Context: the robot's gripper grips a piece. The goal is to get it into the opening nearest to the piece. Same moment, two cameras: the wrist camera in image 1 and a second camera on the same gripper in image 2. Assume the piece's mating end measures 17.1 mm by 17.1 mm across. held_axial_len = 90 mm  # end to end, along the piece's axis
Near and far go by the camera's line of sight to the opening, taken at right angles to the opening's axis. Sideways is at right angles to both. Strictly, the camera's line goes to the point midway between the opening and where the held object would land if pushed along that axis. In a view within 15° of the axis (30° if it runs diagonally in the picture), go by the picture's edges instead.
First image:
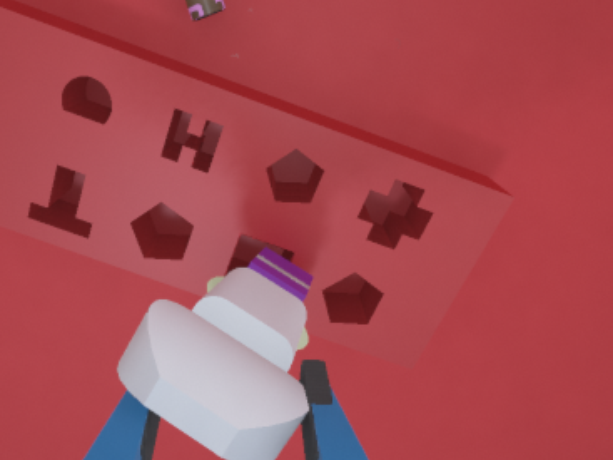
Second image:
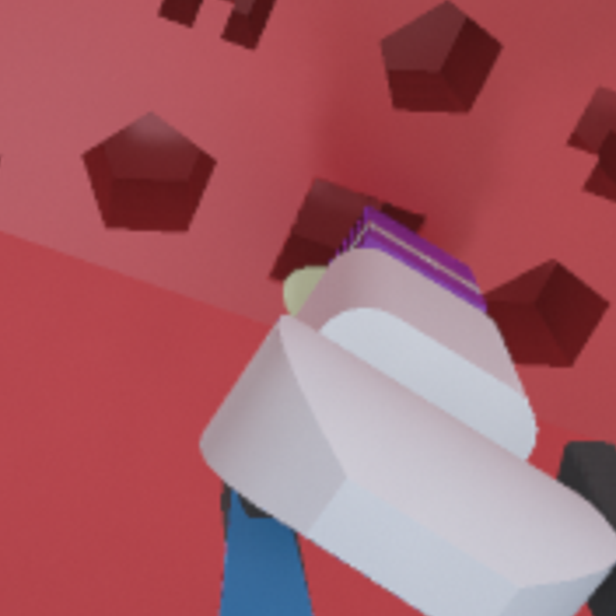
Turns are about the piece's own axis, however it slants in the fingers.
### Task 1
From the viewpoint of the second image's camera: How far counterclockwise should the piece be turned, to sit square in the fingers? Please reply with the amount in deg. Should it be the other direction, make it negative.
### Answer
+28

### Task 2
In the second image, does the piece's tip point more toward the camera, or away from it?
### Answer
Away
